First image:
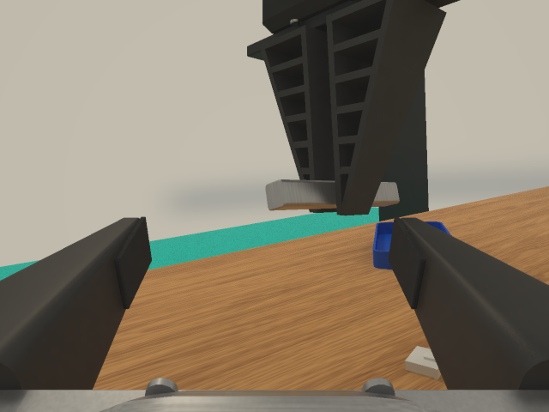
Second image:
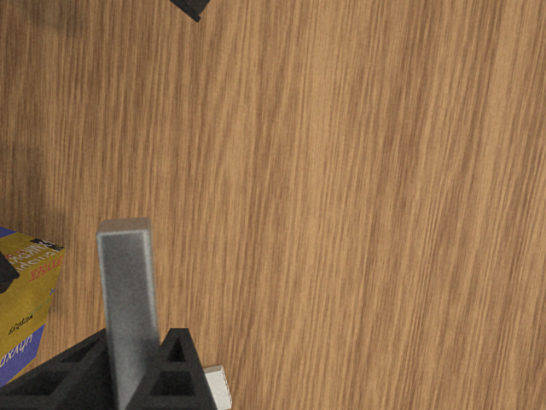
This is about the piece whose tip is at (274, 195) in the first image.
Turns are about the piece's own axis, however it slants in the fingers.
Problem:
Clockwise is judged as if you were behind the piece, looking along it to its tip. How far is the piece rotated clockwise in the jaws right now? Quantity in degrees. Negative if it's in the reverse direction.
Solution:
14
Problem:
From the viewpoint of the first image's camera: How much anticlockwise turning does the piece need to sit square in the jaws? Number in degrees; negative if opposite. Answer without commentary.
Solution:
-14
